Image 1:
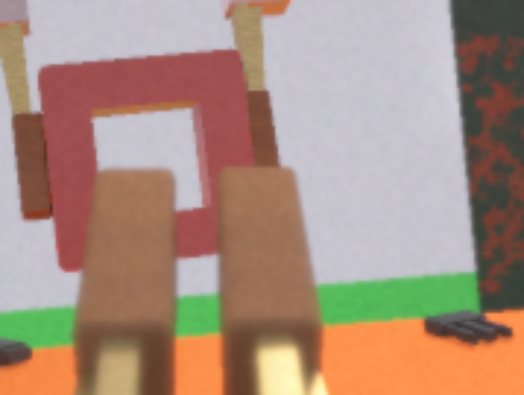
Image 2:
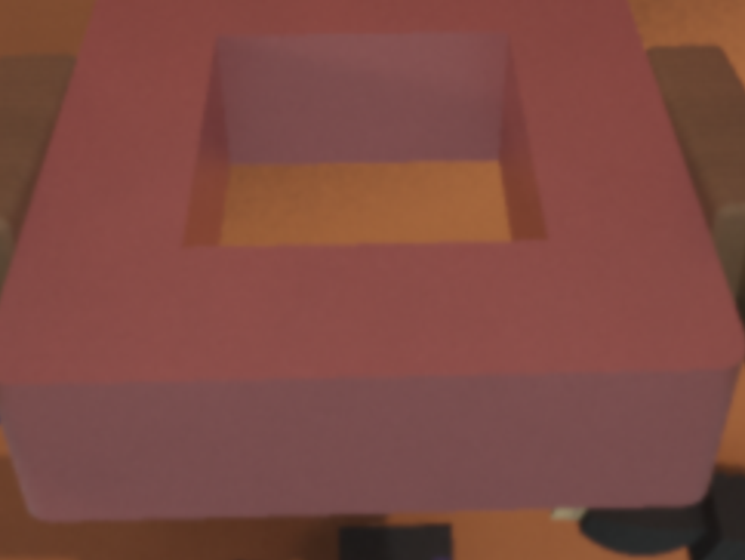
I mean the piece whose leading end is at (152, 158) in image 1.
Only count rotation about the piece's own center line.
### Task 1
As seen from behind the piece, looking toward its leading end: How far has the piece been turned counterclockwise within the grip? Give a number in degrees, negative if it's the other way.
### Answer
0
